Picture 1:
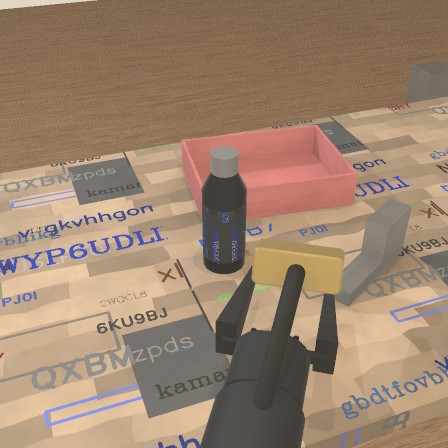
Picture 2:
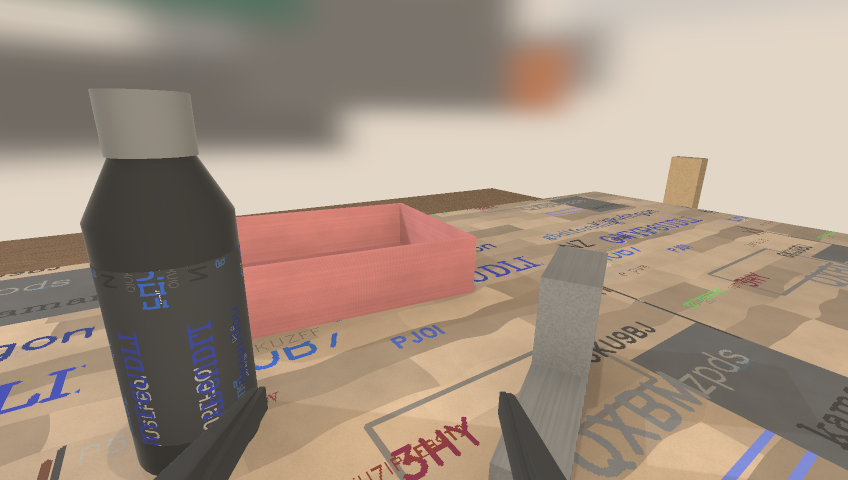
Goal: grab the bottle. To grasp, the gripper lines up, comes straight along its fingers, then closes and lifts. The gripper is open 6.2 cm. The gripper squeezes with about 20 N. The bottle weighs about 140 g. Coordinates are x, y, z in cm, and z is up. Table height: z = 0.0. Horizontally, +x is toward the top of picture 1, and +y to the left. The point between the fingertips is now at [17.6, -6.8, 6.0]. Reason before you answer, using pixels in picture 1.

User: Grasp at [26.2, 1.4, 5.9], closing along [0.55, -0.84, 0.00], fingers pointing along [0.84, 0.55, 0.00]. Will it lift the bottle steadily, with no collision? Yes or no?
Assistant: Open fingertips: [189, 218] and [236, 201]
Their height above the table: 5.9 cm
Way in: clear.
The fingers overlap it by 4.4 cm from their tips.
Width at the pads: 4.6 cm
Once gripped, the pads press on it head-on.
Weight: about 140 g
Center of mass: [224, 217]
The pads can hold that.
Answer: Yes
